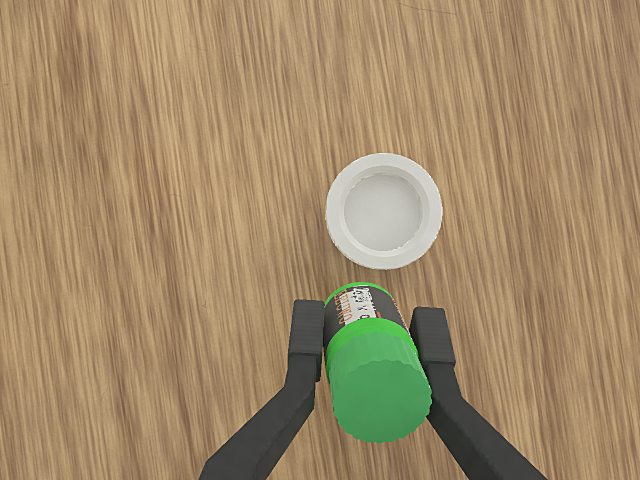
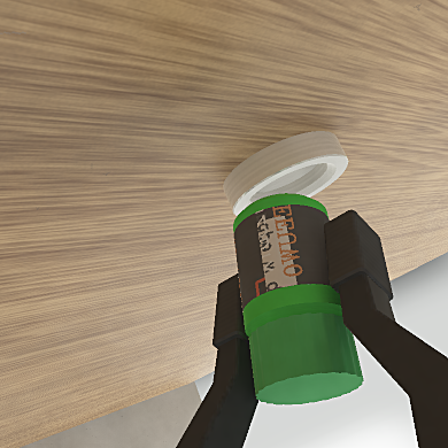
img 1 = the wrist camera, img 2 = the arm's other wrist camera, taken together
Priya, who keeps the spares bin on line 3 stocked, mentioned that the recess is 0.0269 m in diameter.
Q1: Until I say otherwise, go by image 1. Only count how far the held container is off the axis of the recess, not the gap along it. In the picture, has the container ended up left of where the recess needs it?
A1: Yes

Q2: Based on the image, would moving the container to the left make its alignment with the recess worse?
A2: Yes

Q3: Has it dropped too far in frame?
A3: Yes

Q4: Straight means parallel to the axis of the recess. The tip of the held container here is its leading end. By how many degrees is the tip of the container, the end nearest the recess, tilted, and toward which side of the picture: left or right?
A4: 3.1° to the left

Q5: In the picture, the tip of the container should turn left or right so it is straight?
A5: right

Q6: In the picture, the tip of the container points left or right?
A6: left

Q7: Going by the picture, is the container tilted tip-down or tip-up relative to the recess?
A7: tip-up

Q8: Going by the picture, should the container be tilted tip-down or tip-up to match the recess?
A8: tip-down

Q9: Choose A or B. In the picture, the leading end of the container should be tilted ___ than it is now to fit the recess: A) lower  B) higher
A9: A
